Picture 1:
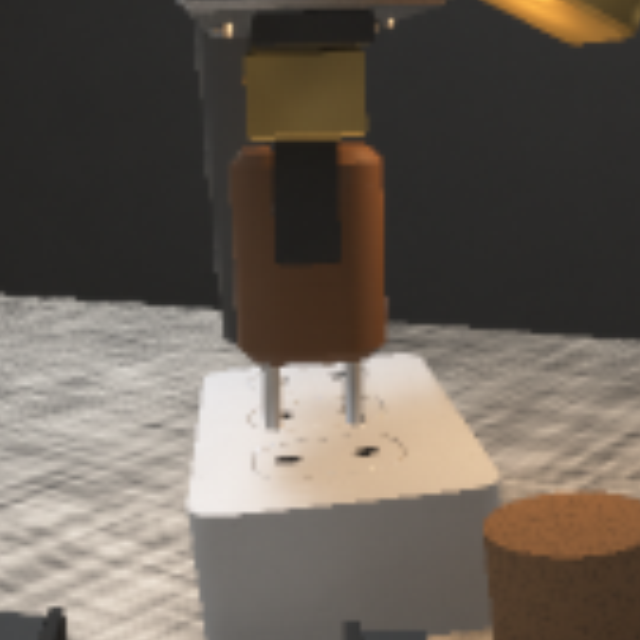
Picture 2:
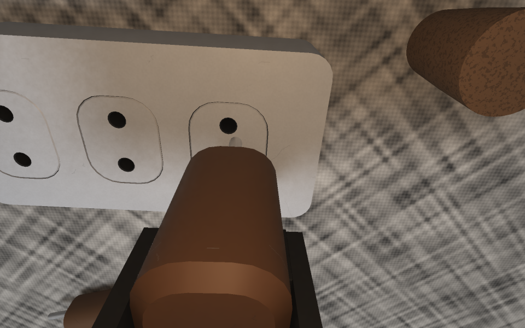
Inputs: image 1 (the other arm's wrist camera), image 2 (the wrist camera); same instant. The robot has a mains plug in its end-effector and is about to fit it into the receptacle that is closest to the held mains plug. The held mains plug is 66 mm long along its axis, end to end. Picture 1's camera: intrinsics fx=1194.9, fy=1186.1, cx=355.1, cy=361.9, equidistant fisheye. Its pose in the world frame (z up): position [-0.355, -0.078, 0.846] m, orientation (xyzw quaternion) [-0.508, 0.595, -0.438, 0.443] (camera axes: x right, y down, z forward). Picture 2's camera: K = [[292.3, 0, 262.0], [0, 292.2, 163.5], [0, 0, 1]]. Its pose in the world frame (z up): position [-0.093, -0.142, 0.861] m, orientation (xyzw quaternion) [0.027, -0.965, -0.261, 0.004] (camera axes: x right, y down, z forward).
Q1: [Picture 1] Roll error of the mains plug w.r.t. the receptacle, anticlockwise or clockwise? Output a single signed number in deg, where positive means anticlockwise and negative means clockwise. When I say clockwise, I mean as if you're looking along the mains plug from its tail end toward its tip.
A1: 0
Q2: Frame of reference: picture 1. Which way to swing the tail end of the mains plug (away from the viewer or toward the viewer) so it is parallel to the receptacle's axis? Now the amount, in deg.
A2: away, 1°
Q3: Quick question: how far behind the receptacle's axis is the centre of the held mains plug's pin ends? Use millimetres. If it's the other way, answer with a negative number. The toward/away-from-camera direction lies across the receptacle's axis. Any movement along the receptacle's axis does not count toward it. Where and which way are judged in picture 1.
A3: -3.5
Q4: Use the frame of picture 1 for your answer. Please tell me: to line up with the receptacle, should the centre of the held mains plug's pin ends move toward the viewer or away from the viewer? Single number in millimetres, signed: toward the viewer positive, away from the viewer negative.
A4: -3.5
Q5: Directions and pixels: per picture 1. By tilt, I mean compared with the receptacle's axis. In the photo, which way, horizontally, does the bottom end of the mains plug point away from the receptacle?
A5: Left
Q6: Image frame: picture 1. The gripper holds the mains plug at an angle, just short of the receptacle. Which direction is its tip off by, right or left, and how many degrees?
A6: Left, 3 degrees
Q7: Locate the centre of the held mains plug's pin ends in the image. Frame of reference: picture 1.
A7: (314, 426)
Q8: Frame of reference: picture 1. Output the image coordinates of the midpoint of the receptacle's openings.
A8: (327, 455)
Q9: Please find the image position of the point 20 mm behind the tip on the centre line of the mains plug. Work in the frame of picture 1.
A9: (311, 344)
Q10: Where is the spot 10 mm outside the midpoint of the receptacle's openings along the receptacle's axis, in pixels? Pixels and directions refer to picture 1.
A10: (323, 415)
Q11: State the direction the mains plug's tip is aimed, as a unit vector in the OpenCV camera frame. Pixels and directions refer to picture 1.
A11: [0.03, 0.97, 0.24]
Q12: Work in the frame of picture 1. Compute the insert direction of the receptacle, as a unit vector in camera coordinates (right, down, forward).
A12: [0.08, 0.97, 0.22]
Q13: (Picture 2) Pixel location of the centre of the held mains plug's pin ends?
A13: (235, 166)
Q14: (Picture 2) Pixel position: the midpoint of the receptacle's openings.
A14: (228, 148)
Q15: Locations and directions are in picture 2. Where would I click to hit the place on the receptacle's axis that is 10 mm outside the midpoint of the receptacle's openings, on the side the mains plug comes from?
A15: (225, 161)
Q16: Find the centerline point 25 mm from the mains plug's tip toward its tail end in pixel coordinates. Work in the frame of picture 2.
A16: (230, 206)
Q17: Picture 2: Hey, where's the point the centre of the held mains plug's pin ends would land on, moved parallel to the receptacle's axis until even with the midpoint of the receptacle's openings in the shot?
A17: (237, 155)
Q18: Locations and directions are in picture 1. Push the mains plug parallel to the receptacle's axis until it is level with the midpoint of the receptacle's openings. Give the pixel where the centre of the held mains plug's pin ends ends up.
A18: (317, 460)
